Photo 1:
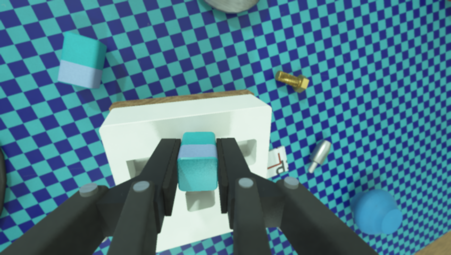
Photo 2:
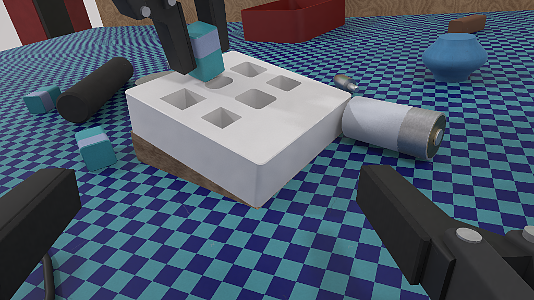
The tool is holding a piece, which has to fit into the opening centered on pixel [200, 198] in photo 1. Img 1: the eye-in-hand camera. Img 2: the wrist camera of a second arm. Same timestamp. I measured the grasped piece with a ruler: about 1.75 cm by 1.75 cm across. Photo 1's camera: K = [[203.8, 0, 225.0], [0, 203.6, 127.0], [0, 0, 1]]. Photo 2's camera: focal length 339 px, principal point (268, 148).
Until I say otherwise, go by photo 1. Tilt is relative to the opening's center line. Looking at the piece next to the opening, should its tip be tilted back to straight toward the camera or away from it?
Its tip should be tilted back toward the camera.

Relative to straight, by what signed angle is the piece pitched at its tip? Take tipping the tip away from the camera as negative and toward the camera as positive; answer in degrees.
-4°

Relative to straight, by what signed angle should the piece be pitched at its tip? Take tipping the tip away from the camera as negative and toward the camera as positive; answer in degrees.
+4°

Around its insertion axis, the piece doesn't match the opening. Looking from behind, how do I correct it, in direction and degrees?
Counter-clockwise by 3°

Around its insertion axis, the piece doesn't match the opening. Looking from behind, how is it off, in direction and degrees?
Clockwise by 3°

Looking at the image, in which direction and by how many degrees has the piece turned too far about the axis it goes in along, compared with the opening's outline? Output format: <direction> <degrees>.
clockwise 3

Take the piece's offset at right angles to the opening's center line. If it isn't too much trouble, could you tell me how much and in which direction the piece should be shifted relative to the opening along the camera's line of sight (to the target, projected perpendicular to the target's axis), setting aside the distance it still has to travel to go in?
39.4 mm away from the camera

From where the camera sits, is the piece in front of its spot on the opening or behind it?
in front

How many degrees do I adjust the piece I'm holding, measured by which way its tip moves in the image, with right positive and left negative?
-10°
